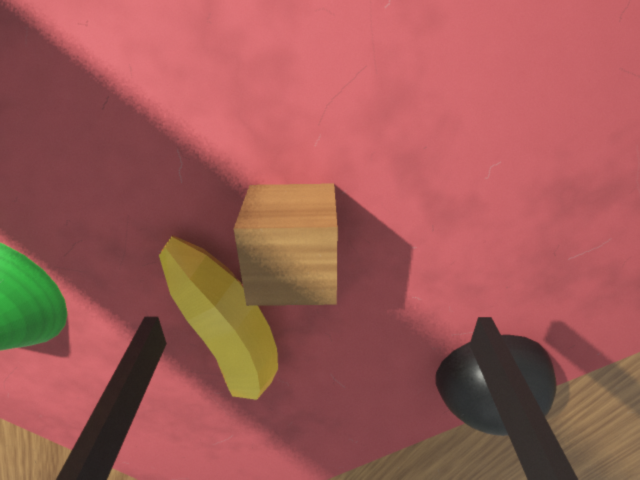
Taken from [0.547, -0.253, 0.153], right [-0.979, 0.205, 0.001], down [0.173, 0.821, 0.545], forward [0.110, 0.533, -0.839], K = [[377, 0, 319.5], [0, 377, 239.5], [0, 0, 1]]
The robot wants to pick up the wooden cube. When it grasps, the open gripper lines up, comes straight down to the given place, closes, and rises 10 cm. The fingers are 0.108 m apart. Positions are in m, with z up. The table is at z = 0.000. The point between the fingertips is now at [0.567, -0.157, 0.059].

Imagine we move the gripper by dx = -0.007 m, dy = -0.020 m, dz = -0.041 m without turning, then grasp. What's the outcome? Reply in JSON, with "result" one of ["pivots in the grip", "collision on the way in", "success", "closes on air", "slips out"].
{"result": "success"}

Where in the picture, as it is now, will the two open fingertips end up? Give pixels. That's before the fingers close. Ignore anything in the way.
[193, 216] and [457, 217]

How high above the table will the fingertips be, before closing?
0.019 m

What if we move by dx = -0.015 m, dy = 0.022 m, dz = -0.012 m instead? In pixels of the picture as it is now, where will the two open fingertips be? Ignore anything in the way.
[231, 338] and [500, 339]

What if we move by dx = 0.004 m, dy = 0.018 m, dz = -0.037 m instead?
[201, 297] and [436, 297]
